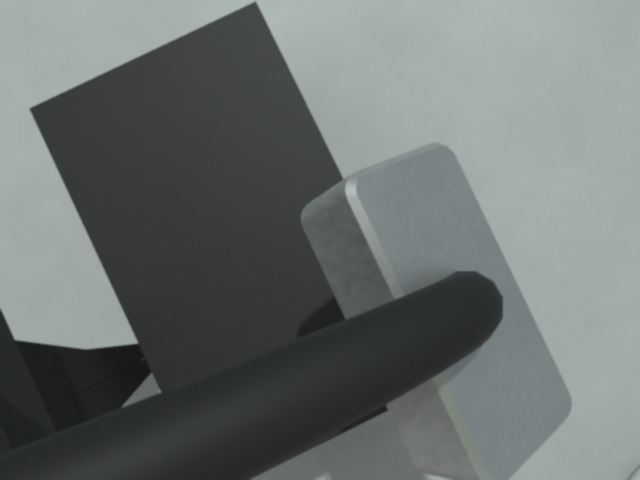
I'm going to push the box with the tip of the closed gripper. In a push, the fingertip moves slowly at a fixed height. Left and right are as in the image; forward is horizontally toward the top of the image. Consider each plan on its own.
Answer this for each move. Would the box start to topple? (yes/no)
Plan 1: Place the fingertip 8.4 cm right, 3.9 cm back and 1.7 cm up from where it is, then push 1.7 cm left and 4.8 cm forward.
no
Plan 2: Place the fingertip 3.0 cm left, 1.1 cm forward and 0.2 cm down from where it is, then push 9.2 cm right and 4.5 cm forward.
no
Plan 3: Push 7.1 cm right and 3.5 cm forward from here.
no
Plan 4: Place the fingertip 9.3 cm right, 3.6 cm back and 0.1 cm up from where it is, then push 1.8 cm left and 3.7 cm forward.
no
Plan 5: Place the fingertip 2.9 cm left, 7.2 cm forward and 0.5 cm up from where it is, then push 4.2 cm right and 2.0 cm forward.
no
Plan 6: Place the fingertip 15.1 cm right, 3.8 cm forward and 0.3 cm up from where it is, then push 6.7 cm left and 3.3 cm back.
no
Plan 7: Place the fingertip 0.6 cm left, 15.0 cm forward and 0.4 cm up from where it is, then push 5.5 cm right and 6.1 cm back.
no
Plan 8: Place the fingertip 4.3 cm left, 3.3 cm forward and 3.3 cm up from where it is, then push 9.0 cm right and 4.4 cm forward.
no
